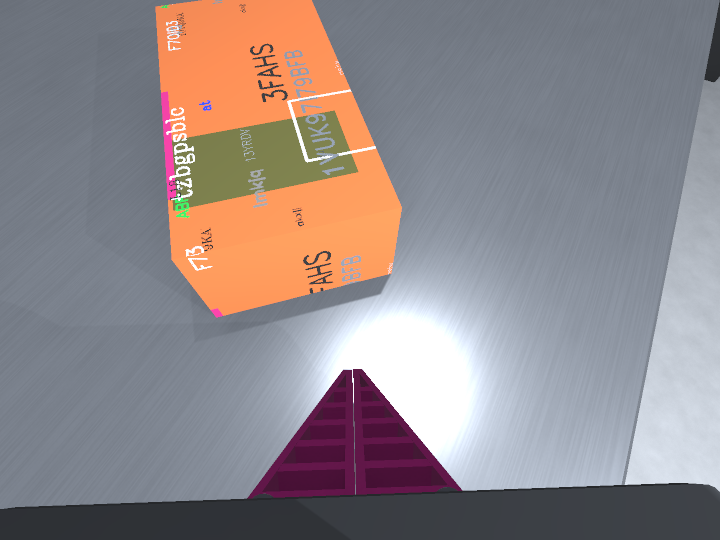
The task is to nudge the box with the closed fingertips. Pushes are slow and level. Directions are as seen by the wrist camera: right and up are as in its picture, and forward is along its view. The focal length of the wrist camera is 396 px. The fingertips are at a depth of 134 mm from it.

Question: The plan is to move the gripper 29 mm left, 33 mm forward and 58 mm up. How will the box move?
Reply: It slides along with almost no turn.

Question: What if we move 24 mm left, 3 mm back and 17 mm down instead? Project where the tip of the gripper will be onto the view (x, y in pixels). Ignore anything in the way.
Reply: (281, 444)

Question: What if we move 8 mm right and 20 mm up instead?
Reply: (377, 329)

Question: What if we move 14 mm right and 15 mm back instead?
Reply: (400, 404)

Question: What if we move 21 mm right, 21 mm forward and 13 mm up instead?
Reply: (407, 340)
